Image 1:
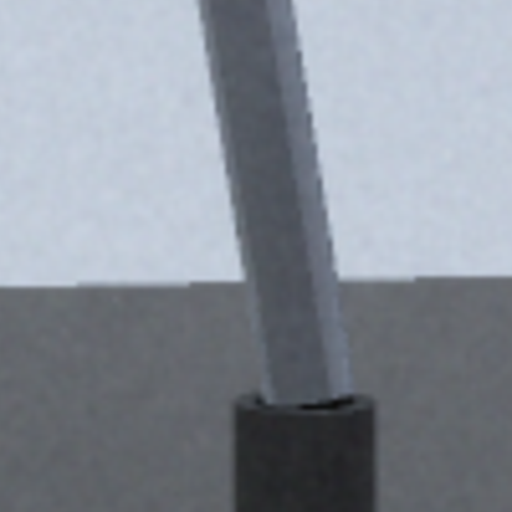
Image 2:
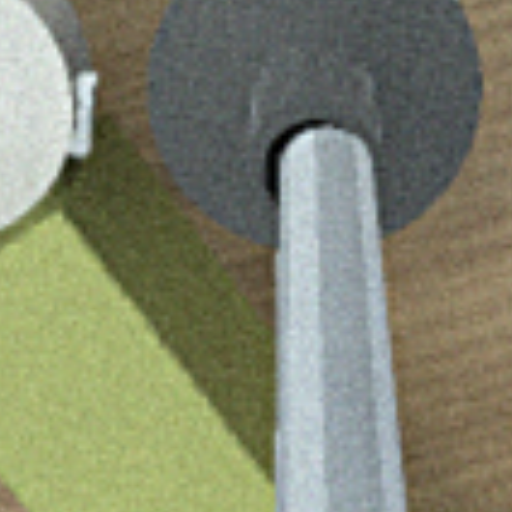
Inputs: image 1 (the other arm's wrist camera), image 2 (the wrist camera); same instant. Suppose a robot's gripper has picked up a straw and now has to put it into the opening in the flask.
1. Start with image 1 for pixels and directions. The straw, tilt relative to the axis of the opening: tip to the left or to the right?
right
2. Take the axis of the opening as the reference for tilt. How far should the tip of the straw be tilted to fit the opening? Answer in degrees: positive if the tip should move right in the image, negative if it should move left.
-8.7°
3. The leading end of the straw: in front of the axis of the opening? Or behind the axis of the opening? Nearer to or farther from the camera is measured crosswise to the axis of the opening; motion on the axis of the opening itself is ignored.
in front
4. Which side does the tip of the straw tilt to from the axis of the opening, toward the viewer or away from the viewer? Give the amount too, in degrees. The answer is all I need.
away, 2.6°
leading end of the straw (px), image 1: (309, 394)
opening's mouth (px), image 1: (303, 401)
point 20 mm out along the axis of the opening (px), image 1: (302, 216)
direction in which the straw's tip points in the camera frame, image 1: [0.17, 0.98, 0.08]
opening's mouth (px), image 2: (314, 171)
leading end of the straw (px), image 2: (326, 170)
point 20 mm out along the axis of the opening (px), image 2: (315, 228)
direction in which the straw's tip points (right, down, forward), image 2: [0.00, -0.56, 0.83]
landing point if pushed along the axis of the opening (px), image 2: (326, 167)
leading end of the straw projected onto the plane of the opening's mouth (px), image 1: (309, 402)
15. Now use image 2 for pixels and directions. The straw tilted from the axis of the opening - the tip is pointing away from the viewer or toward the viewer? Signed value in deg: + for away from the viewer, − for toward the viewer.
-9.1
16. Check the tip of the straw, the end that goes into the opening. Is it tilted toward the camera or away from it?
Toward the camera
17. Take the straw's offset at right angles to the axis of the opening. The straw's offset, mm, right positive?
1.2 mm
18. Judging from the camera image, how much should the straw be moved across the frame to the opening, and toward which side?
1.2 mm toward the left
